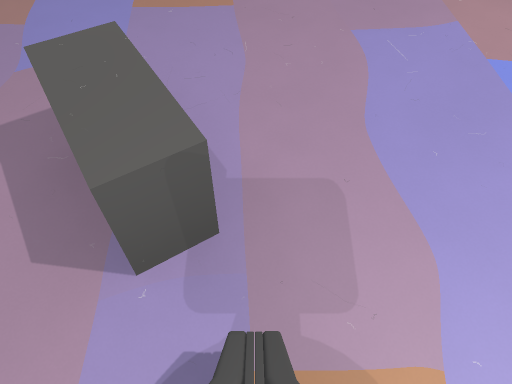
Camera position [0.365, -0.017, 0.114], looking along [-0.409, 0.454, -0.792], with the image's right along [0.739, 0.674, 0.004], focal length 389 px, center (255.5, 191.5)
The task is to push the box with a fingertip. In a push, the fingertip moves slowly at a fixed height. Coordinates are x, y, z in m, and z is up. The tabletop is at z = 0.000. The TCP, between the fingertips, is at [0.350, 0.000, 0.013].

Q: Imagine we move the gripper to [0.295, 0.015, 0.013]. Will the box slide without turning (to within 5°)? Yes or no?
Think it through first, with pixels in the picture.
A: The push goes from [254, 373] to [160, 210].
In the picture, it goes mostly up.
The center of mass is at [125, 143]. Projected to the push's height, it's at [132, 162].
The push's line passes through the center of mass.
Pushing up, through the center of mass, slides it with almost no turn.
Answer: Yes

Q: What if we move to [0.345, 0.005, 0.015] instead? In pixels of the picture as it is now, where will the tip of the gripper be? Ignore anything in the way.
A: [255, 341]
